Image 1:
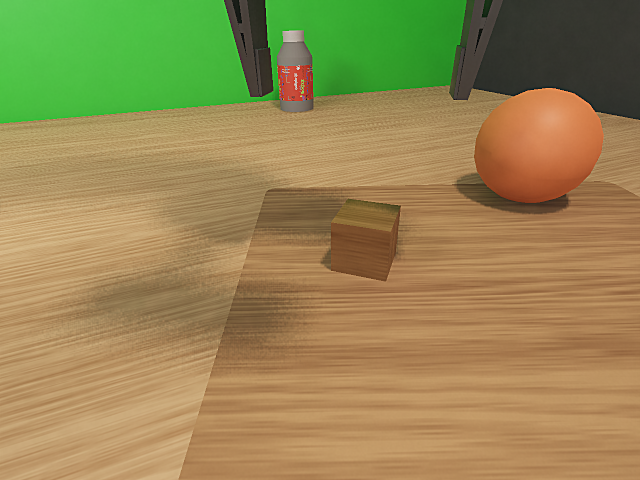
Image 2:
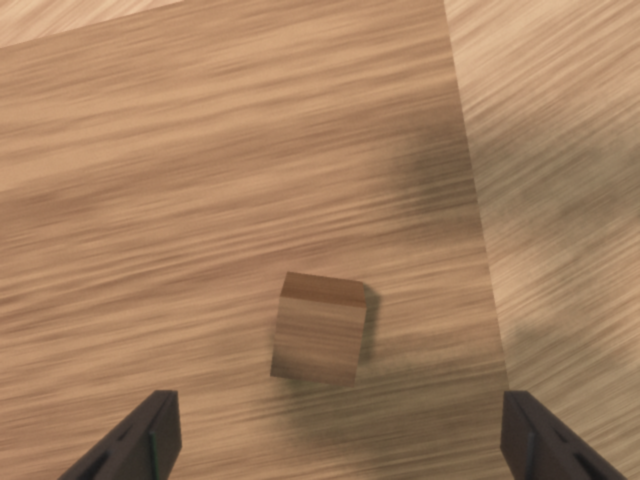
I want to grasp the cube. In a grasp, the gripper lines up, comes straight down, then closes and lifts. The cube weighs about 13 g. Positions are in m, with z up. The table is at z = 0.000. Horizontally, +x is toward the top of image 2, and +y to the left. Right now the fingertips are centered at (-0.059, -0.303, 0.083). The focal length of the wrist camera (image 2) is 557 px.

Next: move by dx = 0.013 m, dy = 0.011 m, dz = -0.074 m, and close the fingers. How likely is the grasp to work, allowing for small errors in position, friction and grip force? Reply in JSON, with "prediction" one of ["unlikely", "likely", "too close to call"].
{"prediction": "too close to call"}

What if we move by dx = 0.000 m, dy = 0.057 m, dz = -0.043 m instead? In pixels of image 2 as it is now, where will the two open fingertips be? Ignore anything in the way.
(34, 339) and (271, 339)

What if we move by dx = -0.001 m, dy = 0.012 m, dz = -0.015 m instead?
(149, 391) and (435, 392)

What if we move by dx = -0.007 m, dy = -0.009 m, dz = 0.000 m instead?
(222, 446) and (540, 447)

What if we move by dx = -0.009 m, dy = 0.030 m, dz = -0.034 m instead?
(112, 380) and (360, 381)
